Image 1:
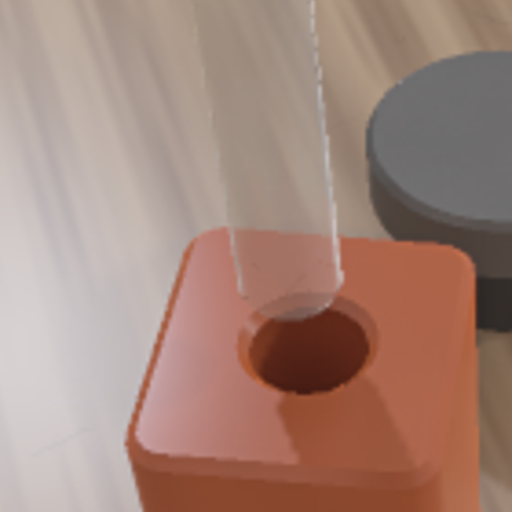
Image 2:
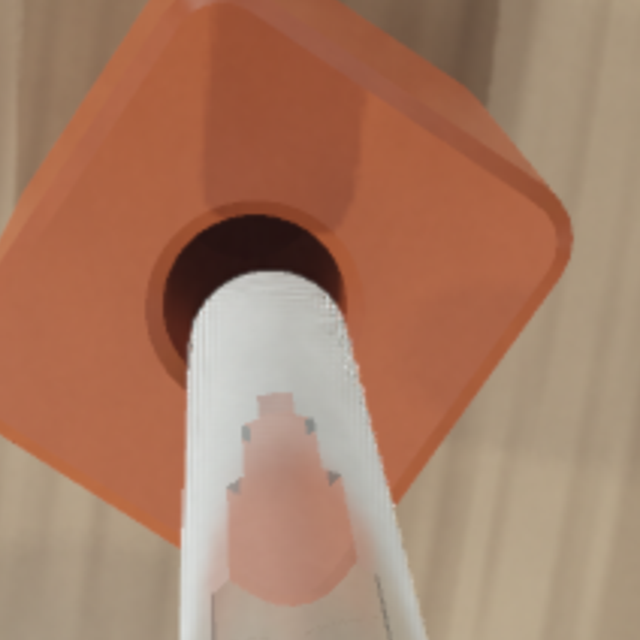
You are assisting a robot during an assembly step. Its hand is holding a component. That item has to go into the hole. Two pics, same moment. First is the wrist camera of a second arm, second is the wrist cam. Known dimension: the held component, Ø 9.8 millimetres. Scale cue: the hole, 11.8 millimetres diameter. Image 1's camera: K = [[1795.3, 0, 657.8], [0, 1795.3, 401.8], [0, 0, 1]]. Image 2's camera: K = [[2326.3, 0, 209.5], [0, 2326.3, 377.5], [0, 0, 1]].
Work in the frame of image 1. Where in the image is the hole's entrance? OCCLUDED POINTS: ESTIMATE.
[308, 342]
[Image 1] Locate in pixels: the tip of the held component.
[291, 287]
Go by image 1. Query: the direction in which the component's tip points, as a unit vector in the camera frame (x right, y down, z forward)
[-0.06, 0.65, 0.76]
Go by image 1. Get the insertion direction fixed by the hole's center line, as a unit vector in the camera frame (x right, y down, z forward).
[-0.06, 0.65, 0.76]
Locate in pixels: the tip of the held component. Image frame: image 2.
[269, 346]
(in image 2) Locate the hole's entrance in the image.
[255, 308]
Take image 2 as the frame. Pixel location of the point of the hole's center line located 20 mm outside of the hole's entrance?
[260, 387]
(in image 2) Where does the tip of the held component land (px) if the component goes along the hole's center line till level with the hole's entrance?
[267, 318]
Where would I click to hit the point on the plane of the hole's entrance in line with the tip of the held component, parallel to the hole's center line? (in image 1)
[298, 340]
